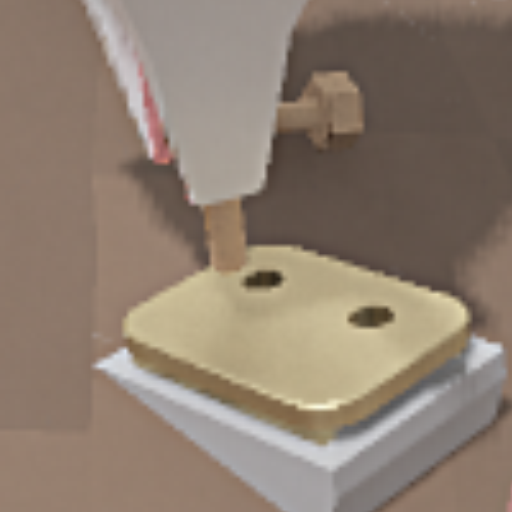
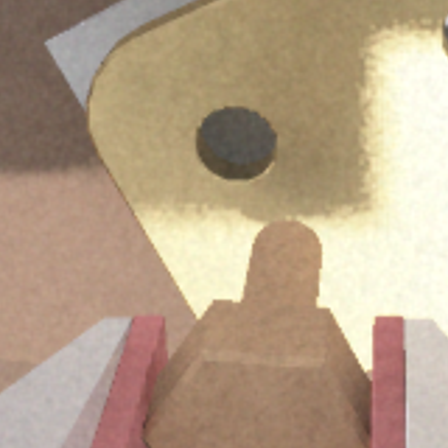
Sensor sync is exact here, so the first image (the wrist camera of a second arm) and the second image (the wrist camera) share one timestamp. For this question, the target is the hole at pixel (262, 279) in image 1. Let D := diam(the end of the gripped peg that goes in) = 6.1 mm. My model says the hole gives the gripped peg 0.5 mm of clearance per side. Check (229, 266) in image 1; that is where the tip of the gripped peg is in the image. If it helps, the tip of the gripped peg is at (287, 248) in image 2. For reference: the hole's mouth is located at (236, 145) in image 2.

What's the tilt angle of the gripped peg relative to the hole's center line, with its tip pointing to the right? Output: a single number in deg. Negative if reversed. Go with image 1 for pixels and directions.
-0.2
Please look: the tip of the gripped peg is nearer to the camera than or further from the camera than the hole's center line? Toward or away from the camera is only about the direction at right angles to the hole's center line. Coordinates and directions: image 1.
Nearer
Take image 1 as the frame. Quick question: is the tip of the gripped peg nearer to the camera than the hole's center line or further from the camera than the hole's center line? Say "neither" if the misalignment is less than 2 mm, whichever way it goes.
Nearer
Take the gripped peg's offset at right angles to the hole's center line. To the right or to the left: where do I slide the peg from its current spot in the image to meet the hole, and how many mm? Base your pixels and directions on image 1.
To the right, 5.2 mm
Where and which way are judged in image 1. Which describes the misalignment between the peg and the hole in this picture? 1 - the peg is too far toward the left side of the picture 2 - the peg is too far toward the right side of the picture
1
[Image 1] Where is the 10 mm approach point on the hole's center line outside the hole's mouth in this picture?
(256, 226)
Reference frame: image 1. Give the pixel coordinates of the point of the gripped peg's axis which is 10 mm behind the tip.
(222, 211)
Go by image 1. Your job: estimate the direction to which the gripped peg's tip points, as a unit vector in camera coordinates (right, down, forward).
[0.17, 0.88, 0.45]
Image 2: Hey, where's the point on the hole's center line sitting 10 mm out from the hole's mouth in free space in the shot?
(222, 192)
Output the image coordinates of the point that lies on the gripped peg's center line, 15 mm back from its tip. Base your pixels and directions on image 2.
(274, 338)
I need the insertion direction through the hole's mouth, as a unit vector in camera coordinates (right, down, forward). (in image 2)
[0.01, -0.39, 0.92]
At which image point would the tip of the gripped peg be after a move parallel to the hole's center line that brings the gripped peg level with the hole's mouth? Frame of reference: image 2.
(293, 215)
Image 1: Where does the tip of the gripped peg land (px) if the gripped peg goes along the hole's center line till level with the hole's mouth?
(234, 301)
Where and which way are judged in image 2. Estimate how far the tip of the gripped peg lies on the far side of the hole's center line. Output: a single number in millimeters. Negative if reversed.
+5.6
